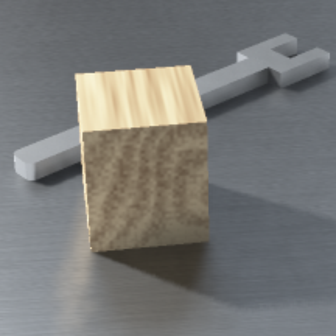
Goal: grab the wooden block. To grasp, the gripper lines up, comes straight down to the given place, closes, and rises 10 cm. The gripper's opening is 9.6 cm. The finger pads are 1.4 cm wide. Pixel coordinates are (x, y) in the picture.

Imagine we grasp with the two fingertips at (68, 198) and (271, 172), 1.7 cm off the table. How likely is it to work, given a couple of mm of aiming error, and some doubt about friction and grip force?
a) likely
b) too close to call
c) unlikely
a
